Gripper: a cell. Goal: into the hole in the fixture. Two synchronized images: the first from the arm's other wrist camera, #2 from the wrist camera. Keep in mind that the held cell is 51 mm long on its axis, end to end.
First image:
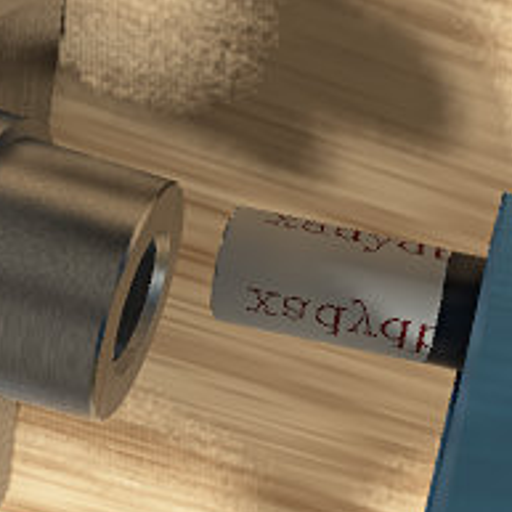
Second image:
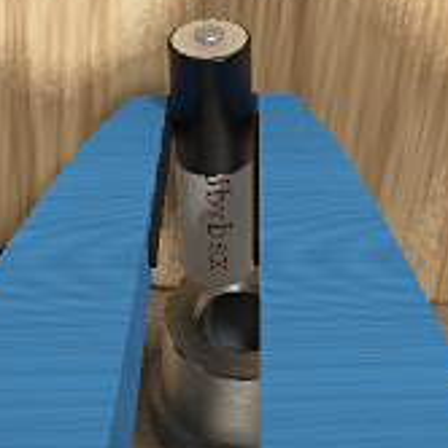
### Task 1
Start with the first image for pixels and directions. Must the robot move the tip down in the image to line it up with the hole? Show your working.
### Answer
Tip at (226, 262), hole at (142, 301)
Gap along the axis ≈ 7.4 mm
Pushed straight in, it lands at (165, 244)
Its miss has a component of 61.4 px up in the image
Scale that way ≈ 8.48 px/mm
Offset = 61.4 / 8.48 = 7.2 mm
Answer: yes
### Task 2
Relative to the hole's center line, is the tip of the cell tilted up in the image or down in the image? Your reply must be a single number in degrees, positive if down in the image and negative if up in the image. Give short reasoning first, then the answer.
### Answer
Tip at (226, 262)
20 mm back along its center line: (388, 296)
If it were straight, that would be at (385, 309)
The difference has a component of 12.9 px up in the image
At about 8.18 px/mm, that's 12.9 / 8.18 = 1.6 mm
Its rear end leans asin(1.6 / 20) = 5° that way, so its tip points down in the image
Answer: 5
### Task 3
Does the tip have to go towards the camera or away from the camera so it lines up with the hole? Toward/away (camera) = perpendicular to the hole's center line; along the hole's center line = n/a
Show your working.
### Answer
The first image: tip at (226, 262), hole at (142, 301)
The second image: tip at (219, 261), hole at (240, 315)
Let g be the gap along the axis, d the offset away from the first image's camera, and s the offset downward in the first image
s ≈ -7.2 mm
In the first image it looks 7.8 mm out along the axis: 0.98 g + 0.19 d + 0.01 s = 7.8
In the second image it looks 9.4 mm out along the axis: 0.7 g + 0.63 d - 0.33 s = 9.4
Solving: g = 7.5 mm, d = 2.8 mm
Answer: towards
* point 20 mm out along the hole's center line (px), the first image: (308, 349)
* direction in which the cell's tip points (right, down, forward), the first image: [-0.98, -0.21, -0.05]
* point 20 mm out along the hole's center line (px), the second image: (248, 234)
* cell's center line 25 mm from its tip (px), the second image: (214, 156)
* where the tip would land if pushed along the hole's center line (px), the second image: (216, 290)
